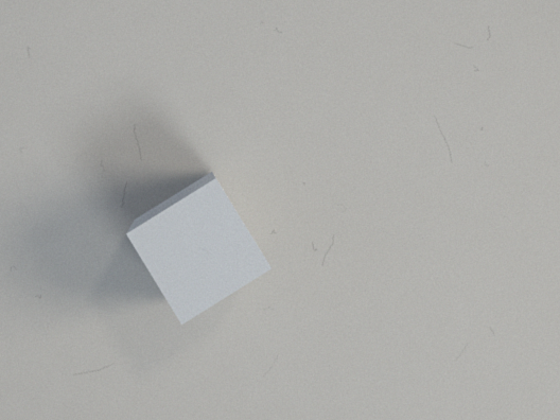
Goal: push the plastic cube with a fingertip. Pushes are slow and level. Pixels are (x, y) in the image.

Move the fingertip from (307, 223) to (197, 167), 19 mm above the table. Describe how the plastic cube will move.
It slides, and turns counterclockwise by about 25° (seen from above).
